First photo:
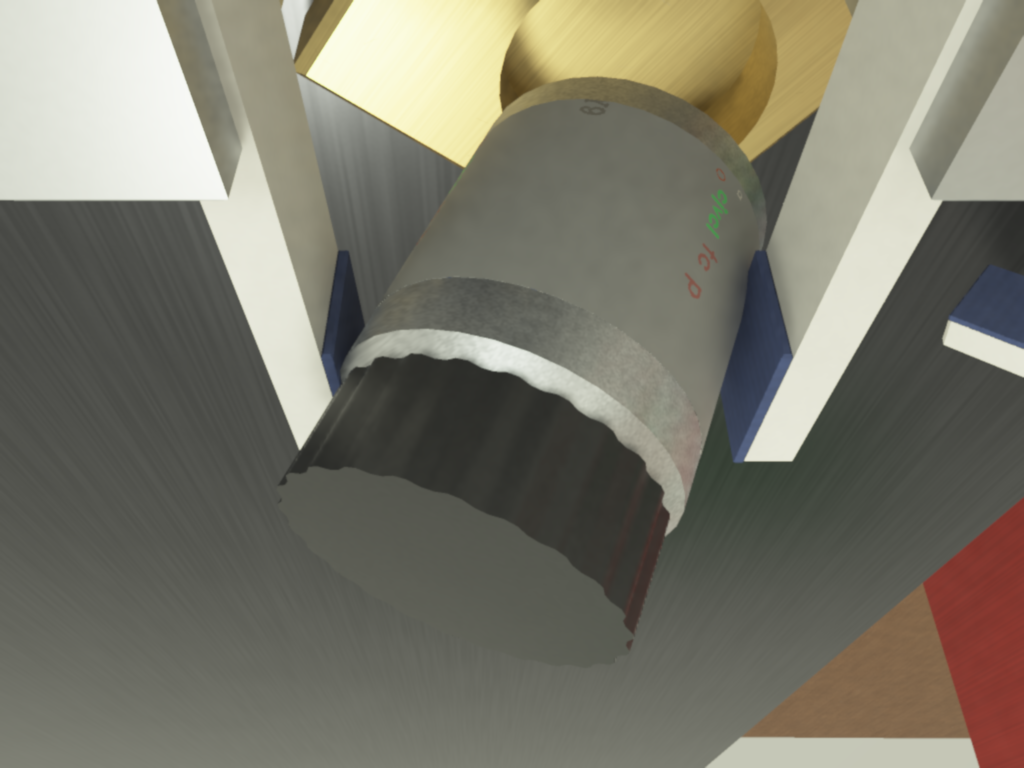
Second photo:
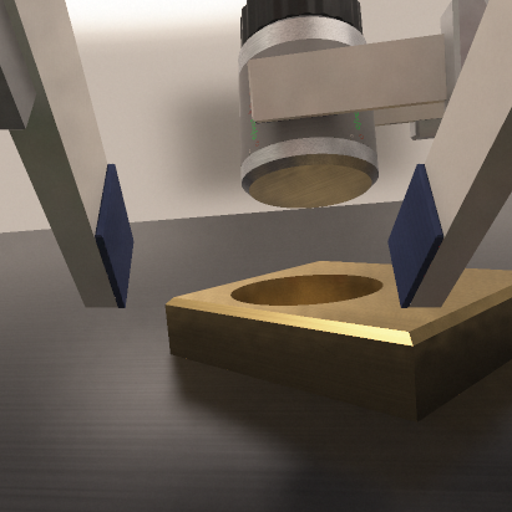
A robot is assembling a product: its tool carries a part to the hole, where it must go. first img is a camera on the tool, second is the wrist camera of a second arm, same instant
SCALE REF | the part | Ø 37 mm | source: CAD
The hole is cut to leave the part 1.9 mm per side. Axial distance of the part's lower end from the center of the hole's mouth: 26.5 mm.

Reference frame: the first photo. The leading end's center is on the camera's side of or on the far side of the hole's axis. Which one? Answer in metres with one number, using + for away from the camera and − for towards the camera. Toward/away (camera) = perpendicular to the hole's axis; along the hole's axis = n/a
-0.0038

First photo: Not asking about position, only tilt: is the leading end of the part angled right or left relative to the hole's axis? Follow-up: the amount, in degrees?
Right, 21°

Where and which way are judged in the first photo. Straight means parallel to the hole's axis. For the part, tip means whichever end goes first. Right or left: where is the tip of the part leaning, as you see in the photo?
right

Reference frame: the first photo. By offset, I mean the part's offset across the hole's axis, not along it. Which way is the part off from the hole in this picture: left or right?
left

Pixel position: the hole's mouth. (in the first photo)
(635, 90)

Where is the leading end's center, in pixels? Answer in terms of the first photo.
(620, 198)

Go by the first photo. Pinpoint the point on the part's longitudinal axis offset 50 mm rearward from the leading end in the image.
(465, 537)

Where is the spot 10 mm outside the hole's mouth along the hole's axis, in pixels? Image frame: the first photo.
(642, 133)

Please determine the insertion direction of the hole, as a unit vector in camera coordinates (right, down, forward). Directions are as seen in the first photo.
[0.00, -0.82, 0.58]

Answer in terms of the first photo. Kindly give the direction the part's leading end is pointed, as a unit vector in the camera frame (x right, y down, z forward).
[0.37, -0.76, 0.53]

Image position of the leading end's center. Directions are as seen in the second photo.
(309, 188)

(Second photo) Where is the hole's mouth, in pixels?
(305, 288)

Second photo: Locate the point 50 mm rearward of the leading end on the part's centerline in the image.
(300, 29)

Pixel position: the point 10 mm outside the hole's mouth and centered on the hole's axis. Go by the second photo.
(302, 251)

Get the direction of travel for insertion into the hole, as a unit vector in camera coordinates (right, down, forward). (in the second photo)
[0.09, 0.99, 0.12]

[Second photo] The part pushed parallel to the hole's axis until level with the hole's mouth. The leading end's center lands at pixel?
(316, 284)

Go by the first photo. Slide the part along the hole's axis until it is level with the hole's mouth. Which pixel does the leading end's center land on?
(605, 73)
